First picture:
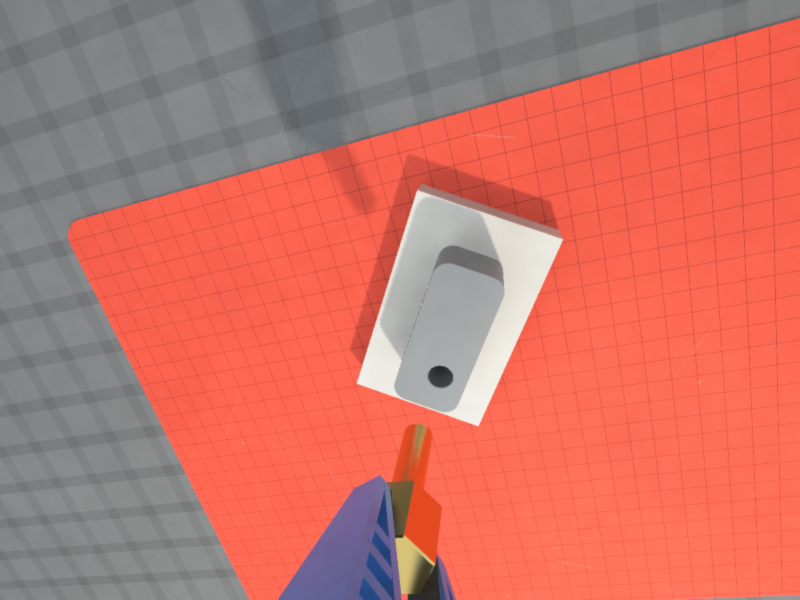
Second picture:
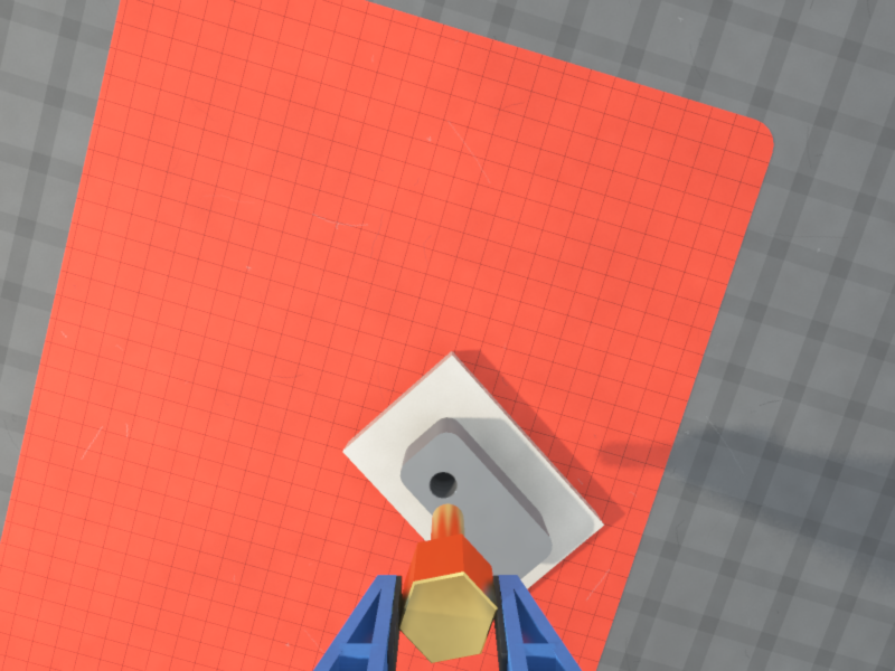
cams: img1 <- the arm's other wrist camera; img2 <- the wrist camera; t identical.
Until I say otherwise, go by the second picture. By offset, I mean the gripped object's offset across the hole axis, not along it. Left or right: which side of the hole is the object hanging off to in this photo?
right
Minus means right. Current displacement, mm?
-1.9 mm
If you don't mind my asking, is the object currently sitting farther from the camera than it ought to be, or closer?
closer
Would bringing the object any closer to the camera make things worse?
Yes
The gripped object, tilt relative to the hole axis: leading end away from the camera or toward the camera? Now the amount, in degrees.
0°
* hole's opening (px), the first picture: (440, 377)
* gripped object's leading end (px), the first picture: (418, 435)
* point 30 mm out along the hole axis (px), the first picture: (433, 418)
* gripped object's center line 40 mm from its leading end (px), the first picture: (400, 521)
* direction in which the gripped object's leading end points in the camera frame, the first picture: [0.16, -0.38, 0.91]
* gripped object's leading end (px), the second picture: (447, 519)
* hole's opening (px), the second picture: (443, 485)
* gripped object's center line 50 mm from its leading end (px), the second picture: (447, 605)
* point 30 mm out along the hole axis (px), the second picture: (442, 516)
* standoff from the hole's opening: 41.1 mm
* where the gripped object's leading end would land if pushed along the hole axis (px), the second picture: (448, 476)
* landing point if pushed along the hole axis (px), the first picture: (430, 376)
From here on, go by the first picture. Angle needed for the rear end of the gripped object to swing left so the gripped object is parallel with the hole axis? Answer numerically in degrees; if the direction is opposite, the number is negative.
0
